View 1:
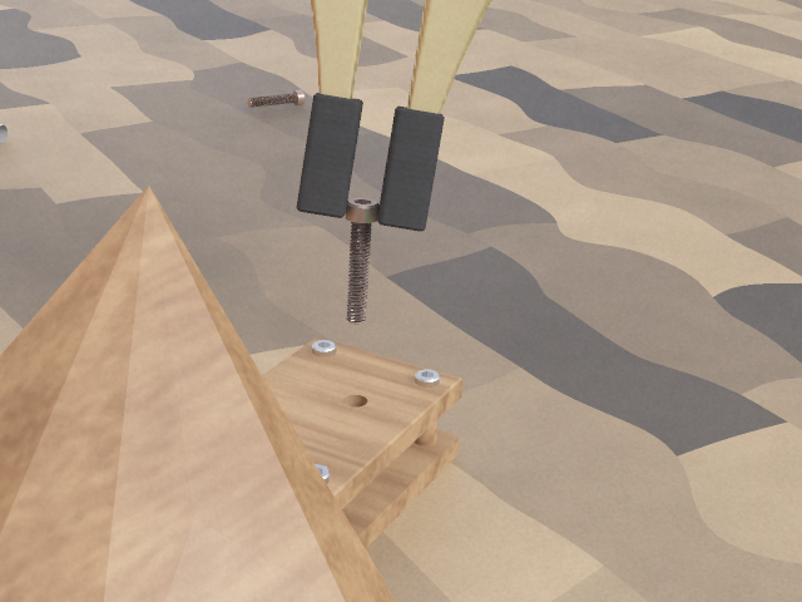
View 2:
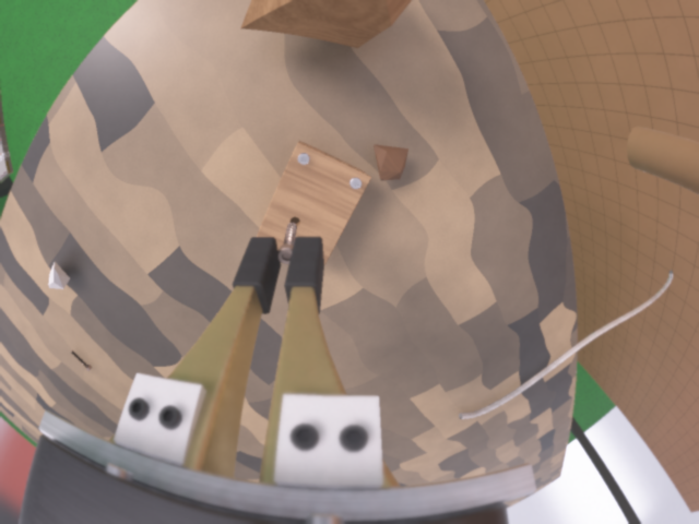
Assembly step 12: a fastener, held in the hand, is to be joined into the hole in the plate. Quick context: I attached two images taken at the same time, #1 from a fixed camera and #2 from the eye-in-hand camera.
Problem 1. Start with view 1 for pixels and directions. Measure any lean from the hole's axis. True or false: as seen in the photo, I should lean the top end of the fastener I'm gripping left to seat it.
True
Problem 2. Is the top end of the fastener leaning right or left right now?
Right
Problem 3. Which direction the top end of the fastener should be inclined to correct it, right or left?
It should be inclined to the left.
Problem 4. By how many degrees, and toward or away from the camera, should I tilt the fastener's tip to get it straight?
5 degrees, away from the camera.
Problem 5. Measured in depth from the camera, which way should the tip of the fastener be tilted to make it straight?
Away from the camera
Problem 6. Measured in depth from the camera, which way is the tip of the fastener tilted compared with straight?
Toward the camera
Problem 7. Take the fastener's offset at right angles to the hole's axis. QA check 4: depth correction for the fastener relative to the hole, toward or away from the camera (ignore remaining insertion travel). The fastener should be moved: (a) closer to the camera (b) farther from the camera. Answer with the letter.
b
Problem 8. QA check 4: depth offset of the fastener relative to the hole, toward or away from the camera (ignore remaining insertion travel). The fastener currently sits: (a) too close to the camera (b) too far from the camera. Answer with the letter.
a
